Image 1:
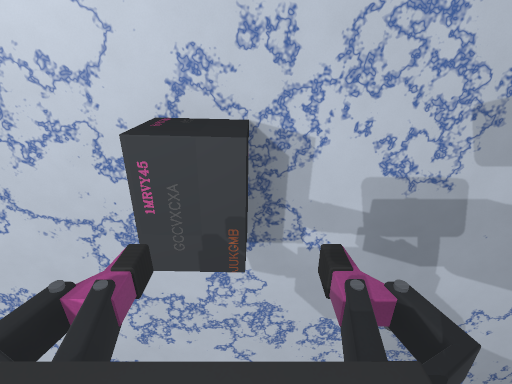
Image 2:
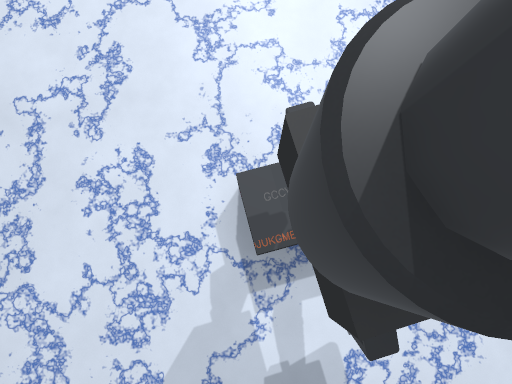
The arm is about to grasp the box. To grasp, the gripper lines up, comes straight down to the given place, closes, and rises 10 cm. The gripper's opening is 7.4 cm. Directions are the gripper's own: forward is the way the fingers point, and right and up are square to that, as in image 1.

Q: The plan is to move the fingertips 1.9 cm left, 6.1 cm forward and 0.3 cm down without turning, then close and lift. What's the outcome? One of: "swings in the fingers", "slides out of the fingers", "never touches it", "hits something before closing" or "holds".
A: hits something before closing

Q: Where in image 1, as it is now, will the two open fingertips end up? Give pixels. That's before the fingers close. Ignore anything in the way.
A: (156, 203) and (269, 203)

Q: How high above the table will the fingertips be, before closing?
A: 3.8 cm
